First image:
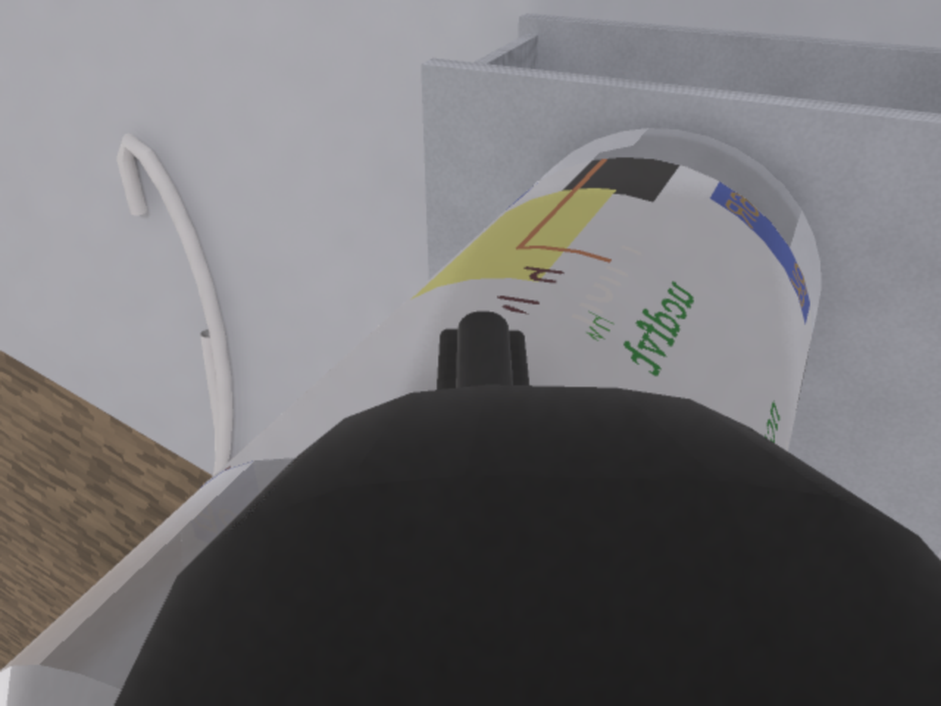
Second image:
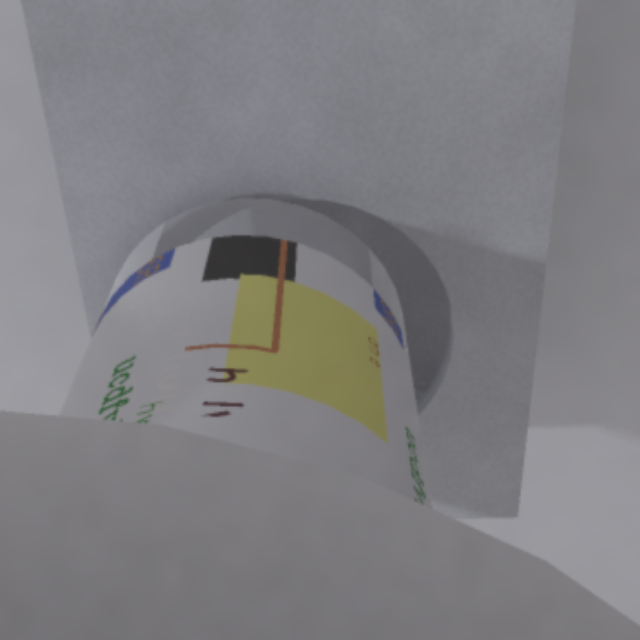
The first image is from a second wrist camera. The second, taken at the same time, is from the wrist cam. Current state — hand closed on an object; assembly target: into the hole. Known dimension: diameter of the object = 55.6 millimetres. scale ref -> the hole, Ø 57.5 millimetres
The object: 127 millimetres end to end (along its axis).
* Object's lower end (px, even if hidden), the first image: (658, 275)
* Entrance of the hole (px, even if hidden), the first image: (638, 309)
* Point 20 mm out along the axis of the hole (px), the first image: (609, 362)
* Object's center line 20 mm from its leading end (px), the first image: (627, 327)
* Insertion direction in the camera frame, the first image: [0.41, -0.51, 0.75]
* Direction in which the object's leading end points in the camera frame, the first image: [0.44, -0.51, 0.74]
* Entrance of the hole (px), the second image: (305, 341)
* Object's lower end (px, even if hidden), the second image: (257, 333)
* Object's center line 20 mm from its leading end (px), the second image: (250, 392)
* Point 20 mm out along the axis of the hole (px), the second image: (302, 397)
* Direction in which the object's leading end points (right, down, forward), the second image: [-0.01, -0.58, 0.81]
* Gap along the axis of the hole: 1.7 mm
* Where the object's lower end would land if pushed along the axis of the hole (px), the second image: (258, 329)
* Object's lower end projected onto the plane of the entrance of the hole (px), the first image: (660, 271)
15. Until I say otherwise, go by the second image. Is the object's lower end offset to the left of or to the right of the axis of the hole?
Left
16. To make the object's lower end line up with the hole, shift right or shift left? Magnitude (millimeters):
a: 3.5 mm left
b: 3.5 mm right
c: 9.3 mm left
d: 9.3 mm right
d
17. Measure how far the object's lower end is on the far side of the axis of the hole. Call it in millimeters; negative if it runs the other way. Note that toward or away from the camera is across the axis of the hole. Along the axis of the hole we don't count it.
-1.8
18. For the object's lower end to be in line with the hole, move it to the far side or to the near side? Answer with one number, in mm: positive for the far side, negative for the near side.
1.8
